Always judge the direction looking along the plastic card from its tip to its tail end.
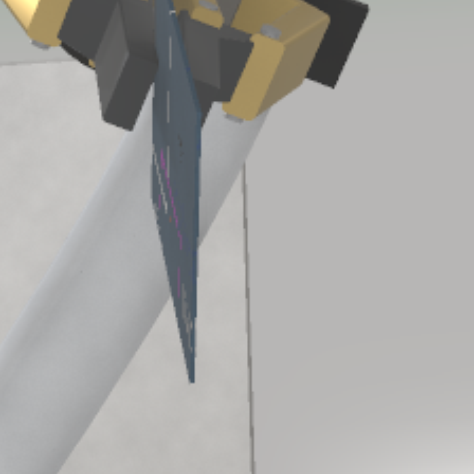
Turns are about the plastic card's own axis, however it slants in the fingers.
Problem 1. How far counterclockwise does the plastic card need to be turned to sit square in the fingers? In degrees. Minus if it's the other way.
-22
